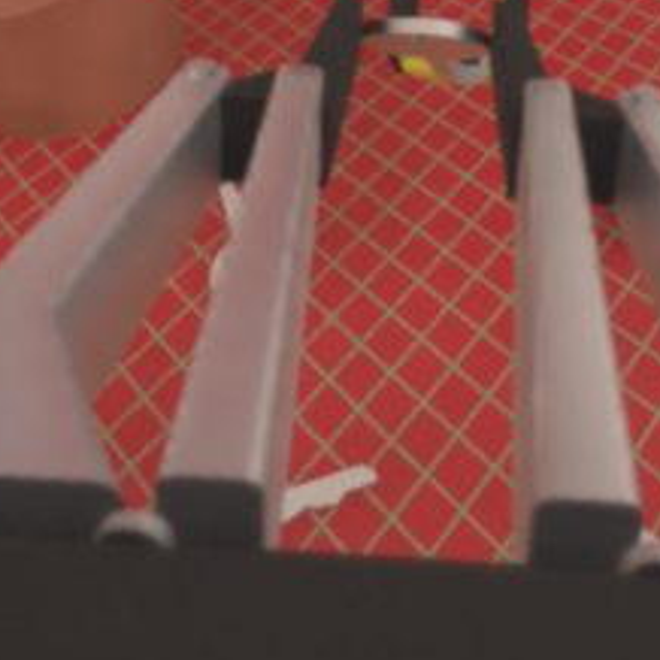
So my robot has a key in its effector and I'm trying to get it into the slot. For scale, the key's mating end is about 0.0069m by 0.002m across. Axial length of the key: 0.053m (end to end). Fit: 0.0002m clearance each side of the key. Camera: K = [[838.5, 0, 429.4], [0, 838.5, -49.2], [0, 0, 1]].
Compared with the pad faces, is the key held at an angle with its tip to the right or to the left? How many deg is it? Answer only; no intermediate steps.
Right, 11 deg
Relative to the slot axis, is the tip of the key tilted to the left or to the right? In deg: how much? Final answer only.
Left, 1 deg
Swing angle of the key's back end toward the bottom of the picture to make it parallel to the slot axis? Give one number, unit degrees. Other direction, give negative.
+6
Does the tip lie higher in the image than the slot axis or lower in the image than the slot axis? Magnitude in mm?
Lower, 4 mm
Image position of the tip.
(452, 73)
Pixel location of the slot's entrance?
(466, 59)
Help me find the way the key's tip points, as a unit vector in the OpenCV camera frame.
[0.17, 0.31, 0.93]
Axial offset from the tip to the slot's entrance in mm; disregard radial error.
Can't tell exactly when looking along the axis: roughly 0 to 13 mm. A side view would help.
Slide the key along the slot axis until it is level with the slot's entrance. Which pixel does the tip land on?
(454, 74)
